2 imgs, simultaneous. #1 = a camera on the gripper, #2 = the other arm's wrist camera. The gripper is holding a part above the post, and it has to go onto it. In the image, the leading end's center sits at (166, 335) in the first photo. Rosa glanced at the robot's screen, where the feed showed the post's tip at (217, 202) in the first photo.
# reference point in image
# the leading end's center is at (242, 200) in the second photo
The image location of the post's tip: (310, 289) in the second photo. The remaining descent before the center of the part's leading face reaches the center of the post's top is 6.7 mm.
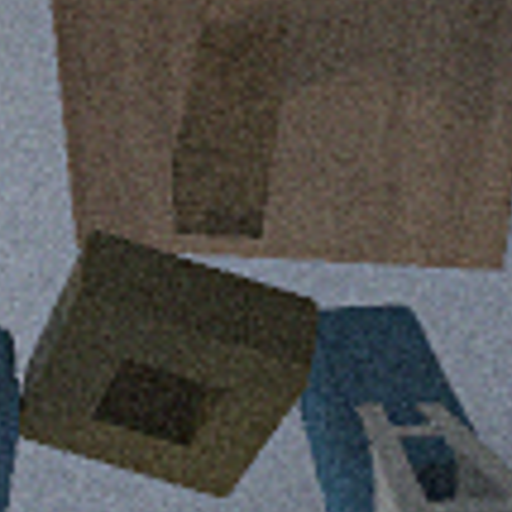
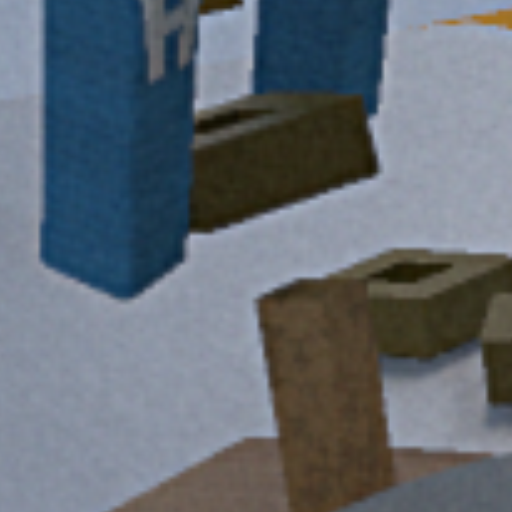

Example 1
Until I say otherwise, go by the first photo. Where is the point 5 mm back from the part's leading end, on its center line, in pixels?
(159, 384)
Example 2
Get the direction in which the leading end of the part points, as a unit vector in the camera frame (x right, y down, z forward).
[0.16, -0.74, 0.65]
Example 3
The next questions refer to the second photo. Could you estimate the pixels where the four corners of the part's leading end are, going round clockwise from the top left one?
(100, 226), (275, 168), (386, 173), (204, 236)
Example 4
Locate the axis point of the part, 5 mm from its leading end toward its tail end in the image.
(227, 143)
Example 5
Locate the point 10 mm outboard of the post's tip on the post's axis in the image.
(292, 172)
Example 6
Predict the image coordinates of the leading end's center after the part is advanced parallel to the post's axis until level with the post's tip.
(254, 275)
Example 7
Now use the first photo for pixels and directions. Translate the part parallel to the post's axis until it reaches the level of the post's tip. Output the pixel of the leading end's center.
(177, 280)
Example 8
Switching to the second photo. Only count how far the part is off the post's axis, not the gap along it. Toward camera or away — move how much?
7.7 mm toward the camera.
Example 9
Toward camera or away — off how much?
7.7 mm away from the camera.
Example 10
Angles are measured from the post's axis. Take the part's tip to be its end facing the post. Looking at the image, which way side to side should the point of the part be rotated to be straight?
Left
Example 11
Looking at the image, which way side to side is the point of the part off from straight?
Right
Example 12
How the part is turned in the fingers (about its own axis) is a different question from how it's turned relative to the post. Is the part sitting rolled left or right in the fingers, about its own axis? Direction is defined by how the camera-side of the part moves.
left
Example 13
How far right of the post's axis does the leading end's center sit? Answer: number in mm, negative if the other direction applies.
-4.6
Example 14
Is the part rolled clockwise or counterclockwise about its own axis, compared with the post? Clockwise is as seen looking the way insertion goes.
clockwise
